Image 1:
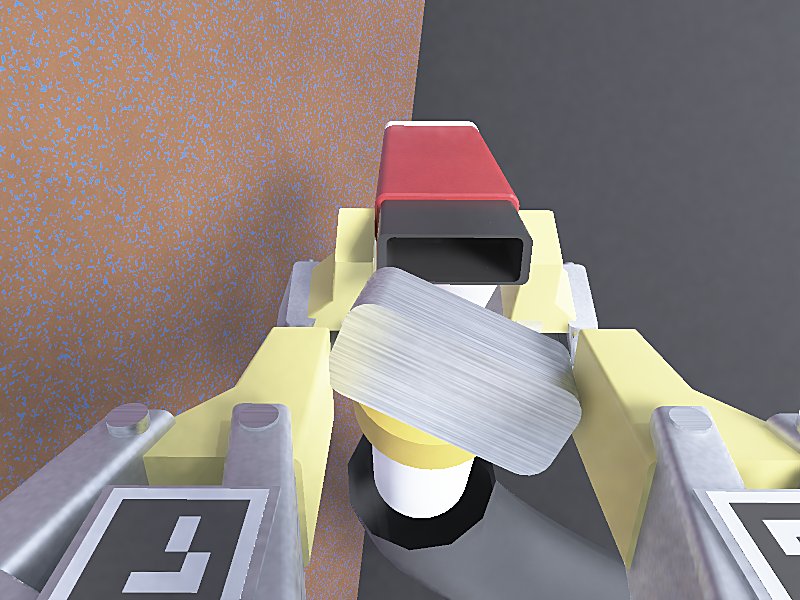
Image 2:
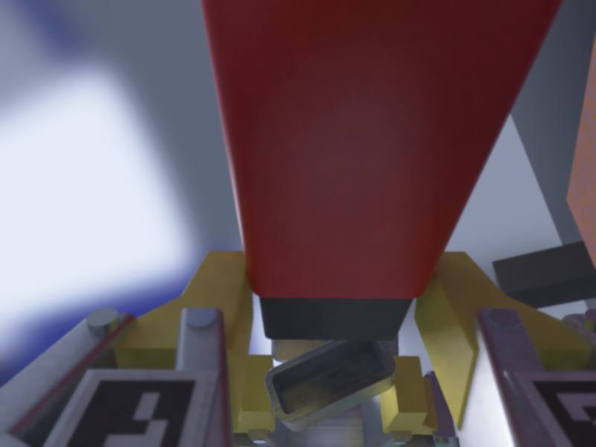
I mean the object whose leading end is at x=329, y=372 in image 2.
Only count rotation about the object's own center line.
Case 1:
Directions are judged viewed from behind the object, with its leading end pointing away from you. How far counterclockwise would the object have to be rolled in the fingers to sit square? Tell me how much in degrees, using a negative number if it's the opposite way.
22.5
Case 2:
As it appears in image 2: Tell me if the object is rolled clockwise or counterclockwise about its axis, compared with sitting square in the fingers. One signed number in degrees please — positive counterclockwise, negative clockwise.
22.5
